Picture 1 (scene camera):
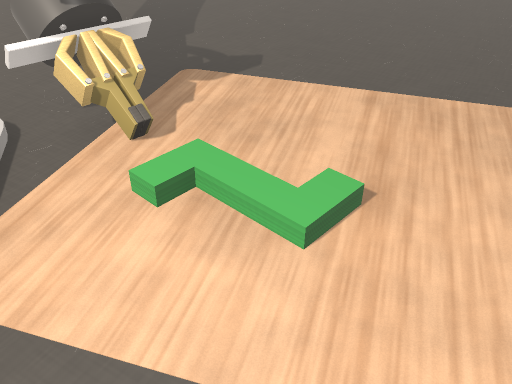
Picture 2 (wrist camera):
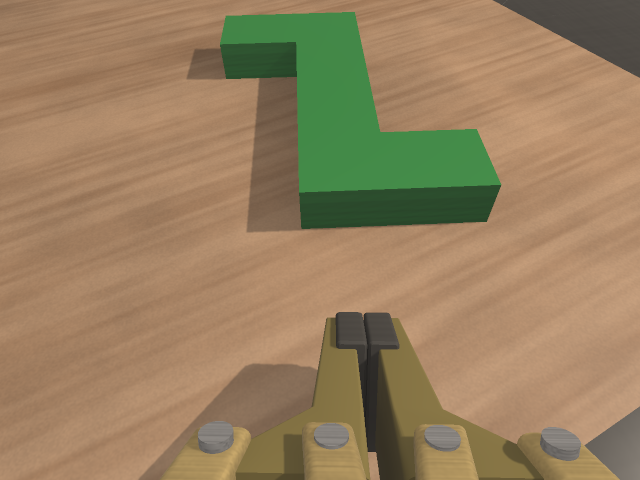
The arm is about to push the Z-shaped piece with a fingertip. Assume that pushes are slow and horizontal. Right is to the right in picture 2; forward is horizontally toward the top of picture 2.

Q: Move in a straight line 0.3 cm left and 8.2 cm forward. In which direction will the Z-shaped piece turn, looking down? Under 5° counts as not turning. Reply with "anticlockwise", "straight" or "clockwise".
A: straight

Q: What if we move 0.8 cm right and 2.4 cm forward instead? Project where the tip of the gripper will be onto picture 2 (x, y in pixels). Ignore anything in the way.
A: (387, 278)
